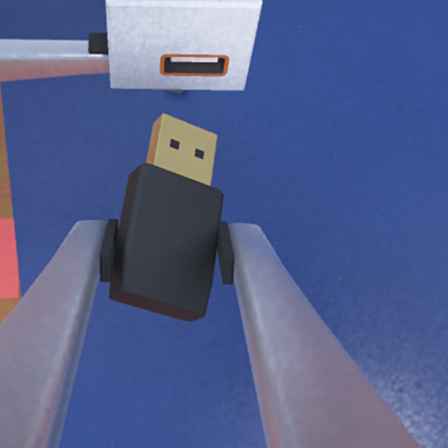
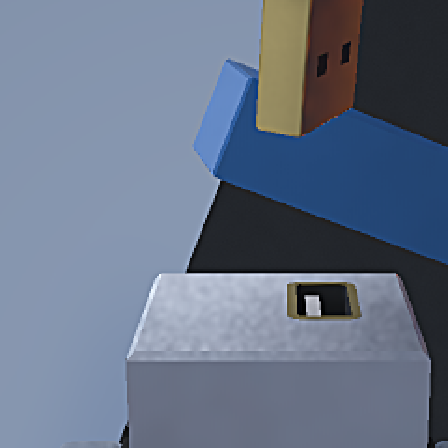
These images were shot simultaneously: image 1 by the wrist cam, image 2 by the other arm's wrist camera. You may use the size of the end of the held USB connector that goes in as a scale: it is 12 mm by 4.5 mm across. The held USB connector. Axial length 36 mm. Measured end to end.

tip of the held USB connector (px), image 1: [185, 128]
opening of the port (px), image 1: [194, 65]
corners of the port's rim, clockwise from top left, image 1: [164, 56], [225, 57], [222, 73], [163, 72]
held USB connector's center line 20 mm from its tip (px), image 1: [170, 221]
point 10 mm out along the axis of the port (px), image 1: [195, 104]
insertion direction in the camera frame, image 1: [0.00, -0.88, 0.47]
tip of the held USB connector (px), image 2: [305, 118]
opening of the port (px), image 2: [322, 300]
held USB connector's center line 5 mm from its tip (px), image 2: [309, 62]
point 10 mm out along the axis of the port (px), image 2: [324, 195]
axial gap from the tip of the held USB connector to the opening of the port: 17 mm
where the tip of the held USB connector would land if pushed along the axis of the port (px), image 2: [304, 305]
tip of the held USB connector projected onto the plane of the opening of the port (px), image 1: [184, 59]
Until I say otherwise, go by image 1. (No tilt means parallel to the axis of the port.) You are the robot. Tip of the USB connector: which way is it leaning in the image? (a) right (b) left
a
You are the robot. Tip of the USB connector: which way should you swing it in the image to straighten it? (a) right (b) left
b
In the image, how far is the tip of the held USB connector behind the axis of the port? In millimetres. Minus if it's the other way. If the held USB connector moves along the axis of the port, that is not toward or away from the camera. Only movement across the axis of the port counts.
-2
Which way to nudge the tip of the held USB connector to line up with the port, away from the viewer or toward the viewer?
away
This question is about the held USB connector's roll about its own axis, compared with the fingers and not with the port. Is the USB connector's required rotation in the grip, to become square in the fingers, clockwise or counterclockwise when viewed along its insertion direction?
Counterclockwise
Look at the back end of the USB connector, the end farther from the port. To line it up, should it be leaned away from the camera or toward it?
Toward it
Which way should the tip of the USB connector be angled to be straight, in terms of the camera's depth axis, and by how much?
Away from the camera, 3°
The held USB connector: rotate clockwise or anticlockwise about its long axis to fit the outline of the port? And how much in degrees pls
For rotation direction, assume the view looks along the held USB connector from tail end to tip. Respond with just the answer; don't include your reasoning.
anticlockwise, 25°
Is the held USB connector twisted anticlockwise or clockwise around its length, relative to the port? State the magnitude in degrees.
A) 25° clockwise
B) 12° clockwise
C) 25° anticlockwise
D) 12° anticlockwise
A
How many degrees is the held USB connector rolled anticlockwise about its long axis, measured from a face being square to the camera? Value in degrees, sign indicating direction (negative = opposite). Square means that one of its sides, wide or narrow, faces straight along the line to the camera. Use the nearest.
-23
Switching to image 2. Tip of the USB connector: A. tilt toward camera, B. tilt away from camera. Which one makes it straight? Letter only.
A
